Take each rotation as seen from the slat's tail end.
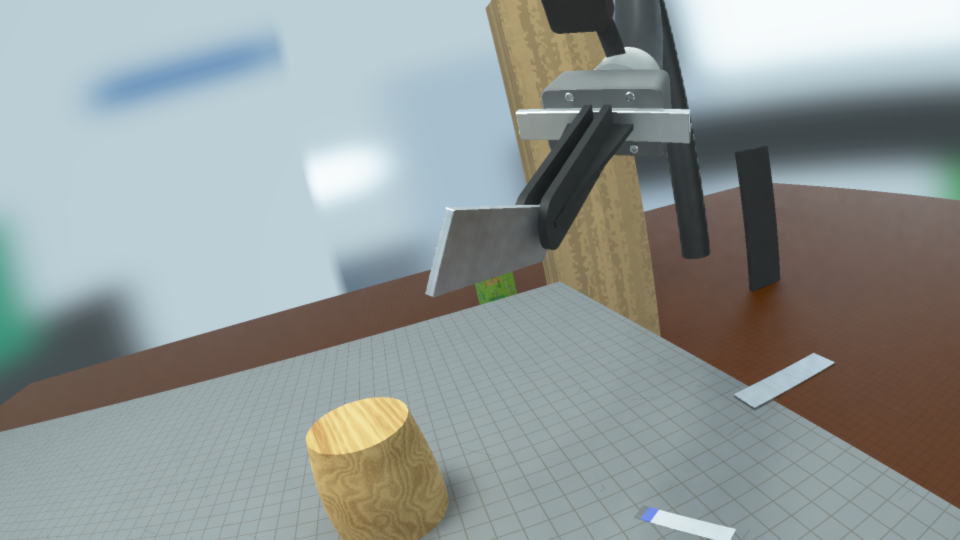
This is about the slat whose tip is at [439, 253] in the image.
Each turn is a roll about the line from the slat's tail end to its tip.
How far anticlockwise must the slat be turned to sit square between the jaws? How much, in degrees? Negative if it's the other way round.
-14
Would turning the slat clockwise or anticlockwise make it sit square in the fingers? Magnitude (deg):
Clockwise, 14 degrees
